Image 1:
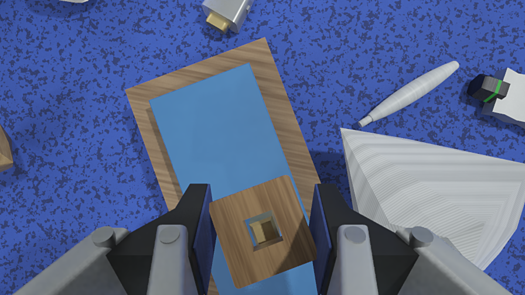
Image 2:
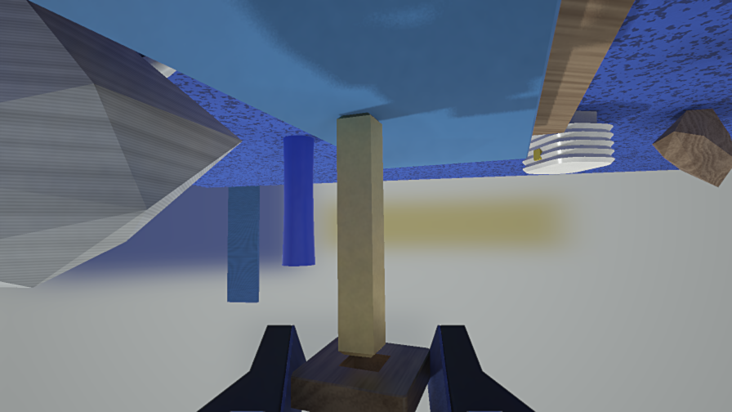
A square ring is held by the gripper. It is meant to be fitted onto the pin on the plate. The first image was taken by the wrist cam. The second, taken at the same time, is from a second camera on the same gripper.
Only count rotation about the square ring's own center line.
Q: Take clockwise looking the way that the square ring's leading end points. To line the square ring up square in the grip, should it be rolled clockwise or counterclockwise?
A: Clockwise

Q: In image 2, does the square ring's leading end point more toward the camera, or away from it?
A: Toward
